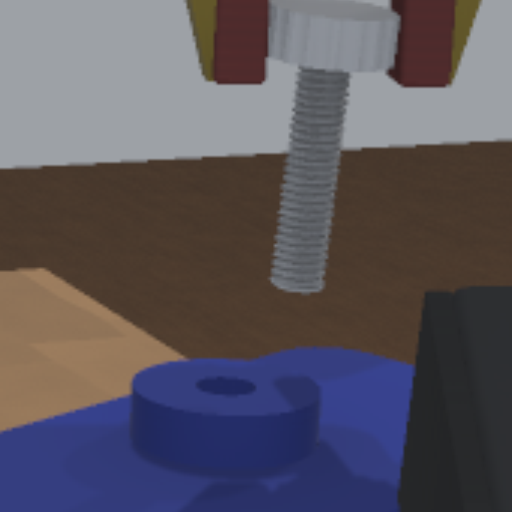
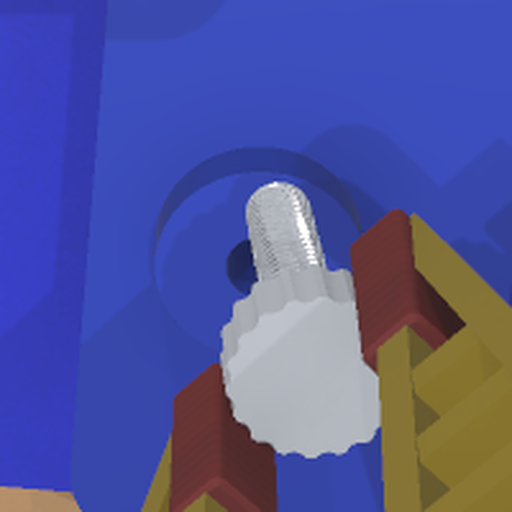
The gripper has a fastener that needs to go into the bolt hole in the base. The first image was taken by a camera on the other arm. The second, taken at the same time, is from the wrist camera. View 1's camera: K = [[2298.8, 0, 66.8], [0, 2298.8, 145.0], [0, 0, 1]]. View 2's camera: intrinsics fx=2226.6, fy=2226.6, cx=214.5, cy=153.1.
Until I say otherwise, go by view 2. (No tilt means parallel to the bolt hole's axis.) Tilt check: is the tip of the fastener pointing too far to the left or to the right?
left
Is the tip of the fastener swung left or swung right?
It's swung left.
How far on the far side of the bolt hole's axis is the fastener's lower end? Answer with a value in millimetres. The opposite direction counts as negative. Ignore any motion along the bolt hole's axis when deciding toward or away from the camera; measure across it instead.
-10.6
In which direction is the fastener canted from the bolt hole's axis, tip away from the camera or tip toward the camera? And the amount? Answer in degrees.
Away, 0.6°
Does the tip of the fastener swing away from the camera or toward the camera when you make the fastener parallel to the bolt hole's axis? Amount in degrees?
Toward, 0.6°
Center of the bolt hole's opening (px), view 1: (226, 386)
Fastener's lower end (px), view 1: (296, 285)
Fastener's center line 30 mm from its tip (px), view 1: (331, 16)
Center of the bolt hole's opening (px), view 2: (259, 267)
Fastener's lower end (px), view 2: (277, 210)
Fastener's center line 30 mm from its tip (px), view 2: (315, 372)
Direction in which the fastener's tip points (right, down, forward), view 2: [-0.07, -0.40, 0.91]
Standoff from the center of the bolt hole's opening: 9.5 mm
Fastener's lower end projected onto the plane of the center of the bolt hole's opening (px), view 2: (275, 166)
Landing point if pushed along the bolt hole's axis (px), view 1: (292, 368)
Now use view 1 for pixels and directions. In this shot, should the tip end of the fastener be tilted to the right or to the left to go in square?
It should be tilted to the right.
